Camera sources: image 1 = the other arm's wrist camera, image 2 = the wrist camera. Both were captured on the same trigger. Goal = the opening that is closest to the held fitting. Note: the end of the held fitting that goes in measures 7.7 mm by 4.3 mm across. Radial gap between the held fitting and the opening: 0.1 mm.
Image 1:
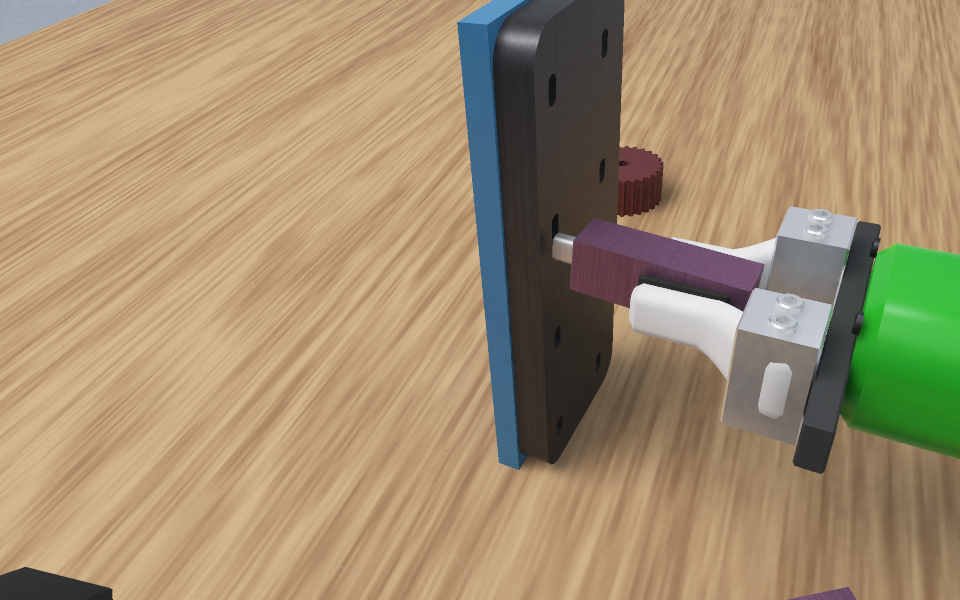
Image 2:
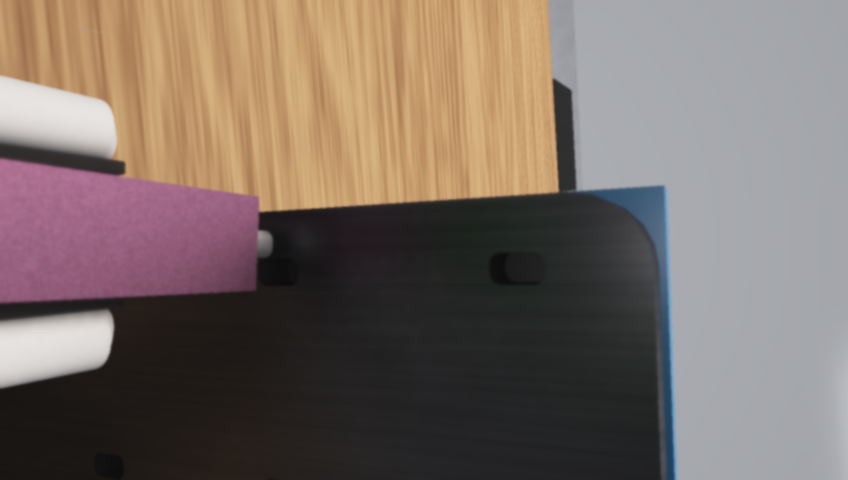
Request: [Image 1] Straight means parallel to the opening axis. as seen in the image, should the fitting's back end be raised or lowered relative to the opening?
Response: it should be raised.
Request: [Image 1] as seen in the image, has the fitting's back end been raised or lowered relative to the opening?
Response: it's been lowered.
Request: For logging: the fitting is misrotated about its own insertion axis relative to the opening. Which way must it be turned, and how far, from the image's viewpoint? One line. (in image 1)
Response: counterclockwise 3 degrees
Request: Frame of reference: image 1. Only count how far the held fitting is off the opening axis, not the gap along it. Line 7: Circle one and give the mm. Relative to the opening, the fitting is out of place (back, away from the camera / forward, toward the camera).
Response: Forward, toward the camera, 2 mm
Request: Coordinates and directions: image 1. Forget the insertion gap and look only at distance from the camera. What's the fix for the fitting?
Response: Move it away from the camera.
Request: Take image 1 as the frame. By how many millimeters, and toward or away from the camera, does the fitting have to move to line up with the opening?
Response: 2 mm away from the camera.
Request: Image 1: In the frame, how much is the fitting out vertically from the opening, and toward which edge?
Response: 5 mm, toward the bottom edge
